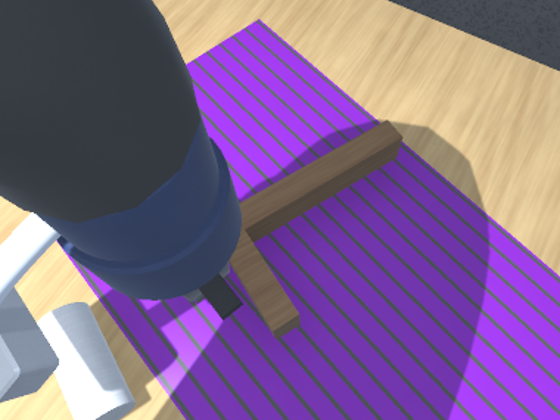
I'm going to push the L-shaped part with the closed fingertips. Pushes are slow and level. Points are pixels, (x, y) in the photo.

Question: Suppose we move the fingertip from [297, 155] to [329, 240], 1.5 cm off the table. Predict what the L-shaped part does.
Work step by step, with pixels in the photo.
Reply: In the photo, it goes mostly down.
The center of mass is at [295, 215].
The push's line passes right of the center of mass.
Pushing down, right of the center of mass, turns it clockwise.
Answer: It slides, and turns clockwise by about 30° (seen from above).
